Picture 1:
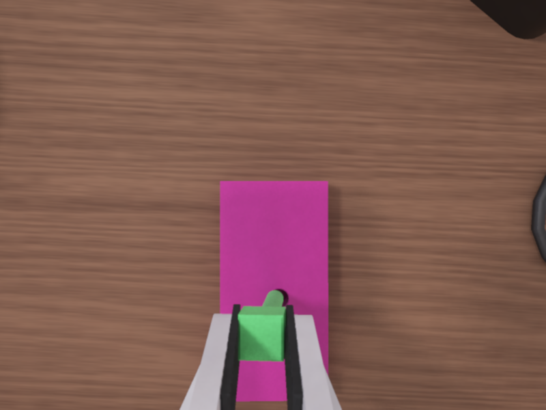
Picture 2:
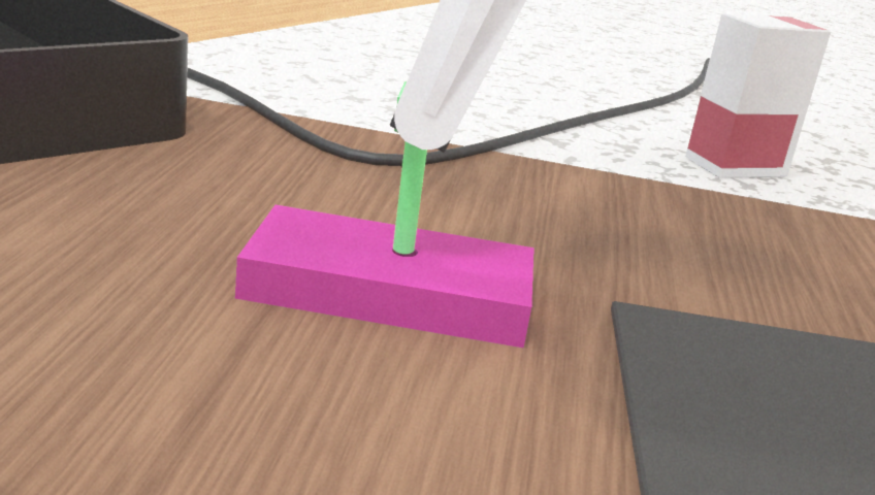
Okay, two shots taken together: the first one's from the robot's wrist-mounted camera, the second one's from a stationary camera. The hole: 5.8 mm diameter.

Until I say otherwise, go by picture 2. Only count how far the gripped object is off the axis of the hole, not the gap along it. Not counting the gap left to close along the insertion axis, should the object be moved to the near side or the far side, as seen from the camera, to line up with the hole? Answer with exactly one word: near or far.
far
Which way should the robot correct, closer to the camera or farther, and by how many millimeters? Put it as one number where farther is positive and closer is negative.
+1 mm
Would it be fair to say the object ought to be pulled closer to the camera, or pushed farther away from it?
pushed
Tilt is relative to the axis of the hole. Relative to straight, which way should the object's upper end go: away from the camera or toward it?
Its upper end should go away from the camera.
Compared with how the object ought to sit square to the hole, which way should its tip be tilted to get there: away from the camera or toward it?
Toward it
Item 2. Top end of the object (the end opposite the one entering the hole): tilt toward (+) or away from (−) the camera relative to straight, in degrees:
5.6°
